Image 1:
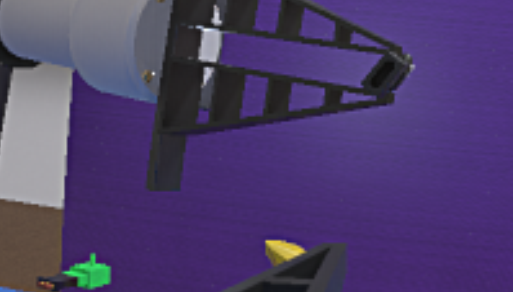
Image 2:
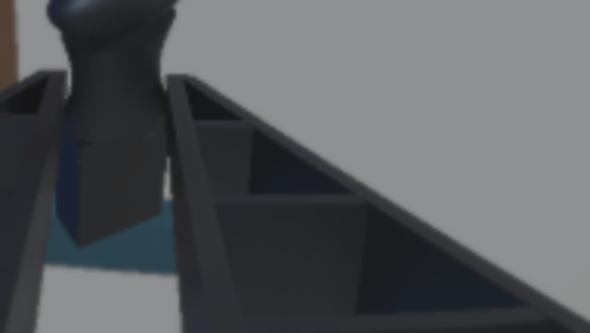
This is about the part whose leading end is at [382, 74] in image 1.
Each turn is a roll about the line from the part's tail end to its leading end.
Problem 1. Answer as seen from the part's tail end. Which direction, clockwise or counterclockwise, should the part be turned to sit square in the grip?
clockwise
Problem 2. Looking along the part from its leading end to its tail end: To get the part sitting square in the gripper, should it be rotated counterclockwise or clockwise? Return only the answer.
counterclockwise
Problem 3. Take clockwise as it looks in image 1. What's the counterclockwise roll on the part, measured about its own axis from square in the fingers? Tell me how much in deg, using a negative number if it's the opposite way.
-30
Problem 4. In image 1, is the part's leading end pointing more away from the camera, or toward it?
toward
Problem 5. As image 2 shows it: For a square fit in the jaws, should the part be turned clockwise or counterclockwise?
clockwise
